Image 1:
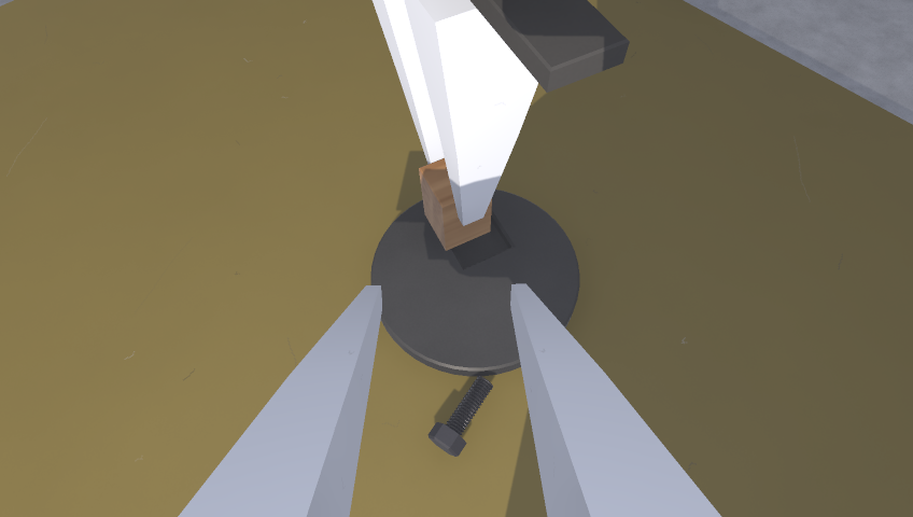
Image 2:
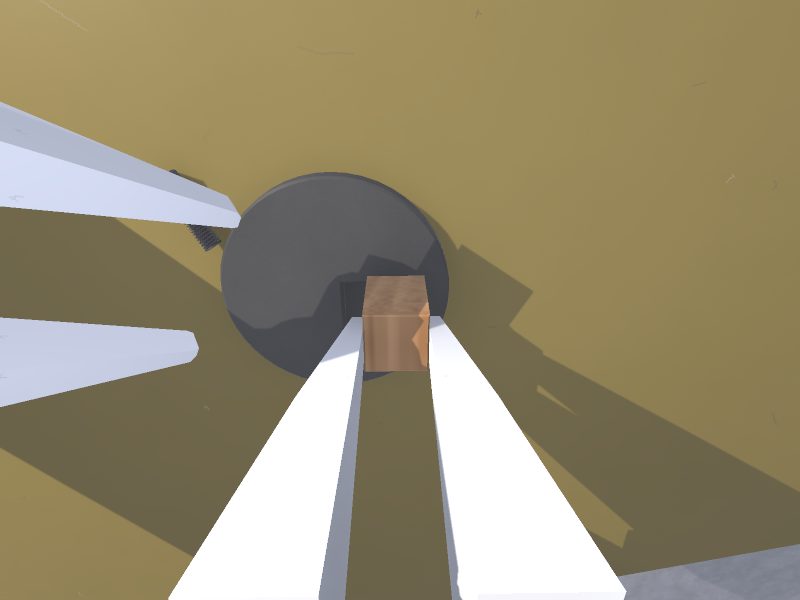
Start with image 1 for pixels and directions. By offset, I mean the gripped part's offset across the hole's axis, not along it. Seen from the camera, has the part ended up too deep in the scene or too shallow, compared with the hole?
Too deep
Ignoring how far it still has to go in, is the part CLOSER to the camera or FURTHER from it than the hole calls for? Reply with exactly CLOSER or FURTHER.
FURTHER
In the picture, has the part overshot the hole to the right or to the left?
It has overshot to the left.
